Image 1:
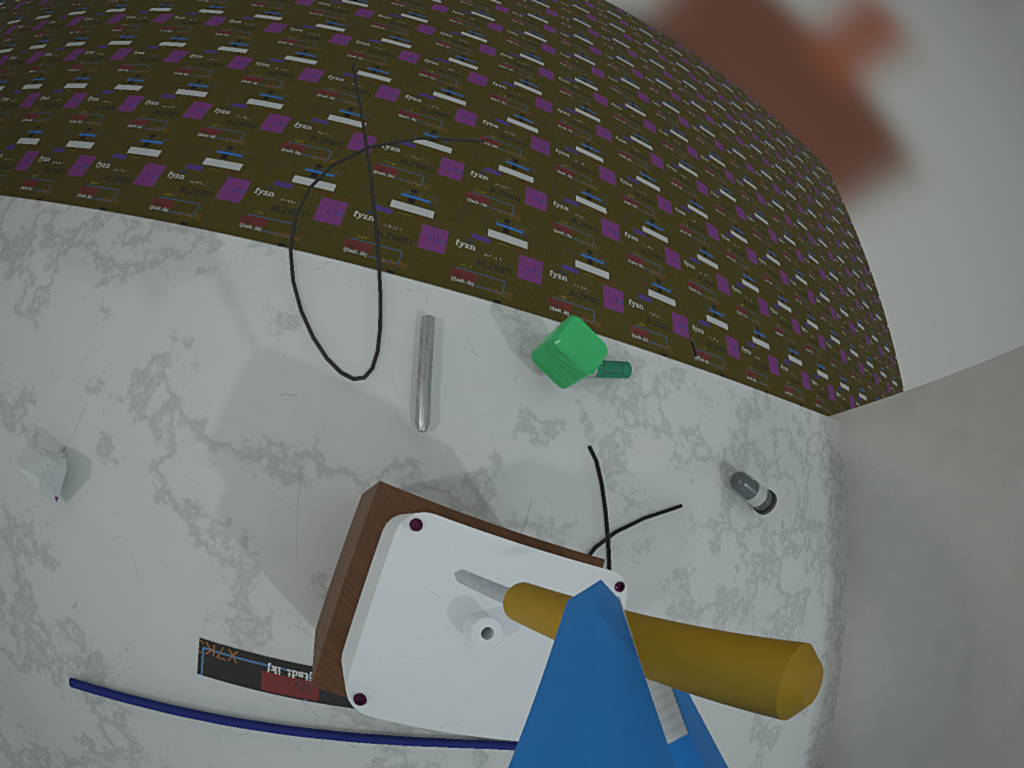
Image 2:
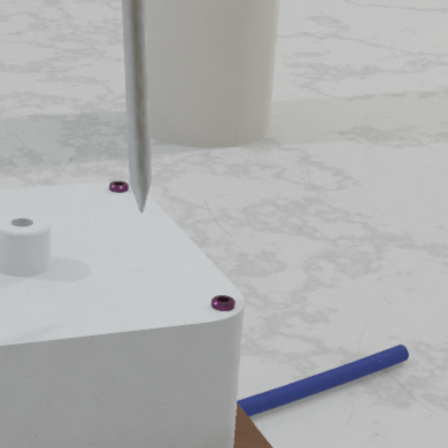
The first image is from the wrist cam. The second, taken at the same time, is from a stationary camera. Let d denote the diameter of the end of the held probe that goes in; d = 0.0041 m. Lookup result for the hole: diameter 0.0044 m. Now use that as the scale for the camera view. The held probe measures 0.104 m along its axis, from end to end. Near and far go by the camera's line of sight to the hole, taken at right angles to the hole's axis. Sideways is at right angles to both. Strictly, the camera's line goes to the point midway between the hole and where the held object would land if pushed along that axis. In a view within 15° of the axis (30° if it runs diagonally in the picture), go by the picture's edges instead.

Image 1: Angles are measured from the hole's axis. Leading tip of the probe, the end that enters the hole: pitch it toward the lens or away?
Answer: Away
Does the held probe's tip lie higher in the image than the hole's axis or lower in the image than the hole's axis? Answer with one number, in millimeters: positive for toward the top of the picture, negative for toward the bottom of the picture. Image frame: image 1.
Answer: +12.1
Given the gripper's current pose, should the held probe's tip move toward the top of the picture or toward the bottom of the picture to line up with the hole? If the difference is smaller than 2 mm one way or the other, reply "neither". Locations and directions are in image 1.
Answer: Down
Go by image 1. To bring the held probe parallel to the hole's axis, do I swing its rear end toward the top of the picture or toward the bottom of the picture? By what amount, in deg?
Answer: 1 degree up
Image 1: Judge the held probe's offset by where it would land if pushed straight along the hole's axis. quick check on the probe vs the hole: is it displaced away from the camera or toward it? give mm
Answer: toward the camera, 21.3 mm
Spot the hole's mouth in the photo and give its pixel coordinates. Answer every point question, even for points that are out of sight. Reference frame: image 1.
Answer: [487, 633]
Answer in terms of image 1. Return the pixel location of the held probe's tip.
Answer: [454, 573]
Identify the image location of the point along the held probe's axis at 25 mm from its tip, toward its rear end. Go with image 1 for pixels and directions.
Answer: [489, 588]
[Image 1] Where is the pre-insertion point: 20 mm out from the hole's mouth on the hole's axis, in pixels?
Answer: [513, 648]
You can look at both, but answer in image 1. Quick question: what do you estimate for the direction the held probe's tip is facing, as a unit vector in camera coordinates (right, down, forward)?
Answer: [-0.47, 0.24, 0.85]
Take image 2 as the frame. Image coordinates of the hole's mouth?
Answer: [22, 222]
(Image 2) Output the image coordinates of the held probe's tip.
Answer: [141, 212]
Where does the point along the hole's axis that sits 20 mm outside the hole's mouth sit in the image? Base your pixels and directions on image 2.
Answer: [22, 121]
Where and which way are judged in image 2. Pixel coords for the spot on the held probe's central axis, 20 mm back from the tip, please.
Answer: [137, 105]
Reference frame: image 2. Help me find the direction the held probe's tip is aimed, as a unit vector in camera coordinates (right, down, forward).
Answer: [0.06, 0.91, 0.42]
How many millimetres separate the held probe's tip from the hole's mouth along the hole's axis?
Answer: 6.7 mm
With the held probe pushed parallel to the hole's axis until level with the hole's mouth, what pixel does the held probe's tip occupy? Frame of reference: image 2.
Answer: [140, 246]
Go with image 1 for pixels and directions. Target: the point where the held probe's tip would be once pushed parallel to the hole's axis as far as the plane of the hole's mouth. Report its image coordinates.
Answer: [448, 570]
